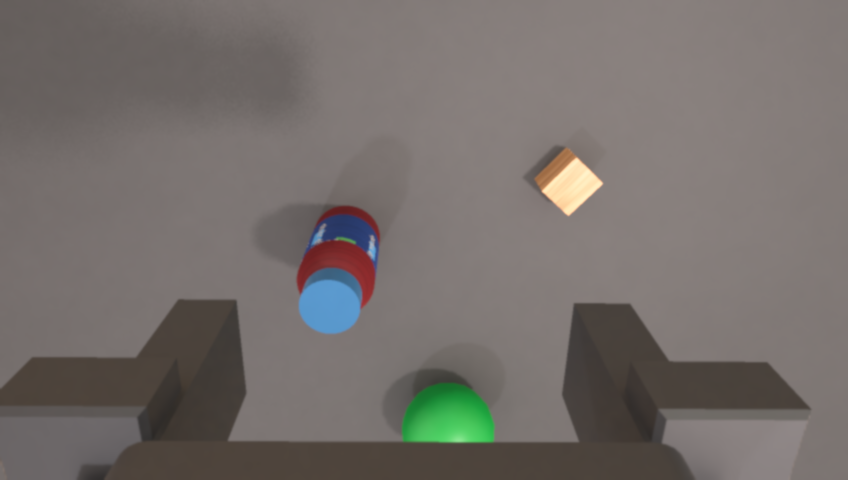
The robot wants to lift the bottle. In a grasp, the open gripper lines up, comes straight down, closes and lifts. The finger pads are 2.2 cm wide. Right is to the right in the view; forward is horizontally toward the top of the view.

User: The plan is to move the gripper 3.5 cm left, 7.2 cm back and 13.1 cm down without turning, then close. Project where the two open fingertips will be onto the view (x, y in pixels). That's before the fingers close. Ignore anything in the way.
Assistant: (254, 325) and (405, 326)

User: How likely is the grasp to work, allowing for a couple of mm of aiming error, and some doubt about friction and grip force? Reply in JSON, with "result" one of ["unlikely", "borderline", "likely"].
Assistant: {"result": "unlikely"}
